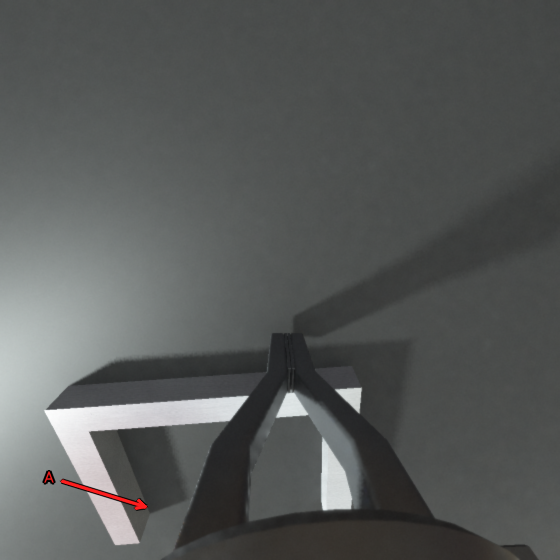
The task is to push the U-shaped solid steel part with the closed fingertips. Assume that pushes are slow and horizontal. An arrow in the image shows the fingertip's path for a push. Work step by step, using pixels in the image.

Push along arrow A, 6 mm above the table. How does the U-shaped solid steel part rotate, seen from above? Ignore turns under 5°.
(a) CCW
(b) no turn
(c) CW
Center of mass: (219, 442)
Path: (62, 481) to (145, 506)
Looking along the push, its line passes 80 mm right of the center of mass.
Pushing on the right turns it counterclockwise.
Answer: a
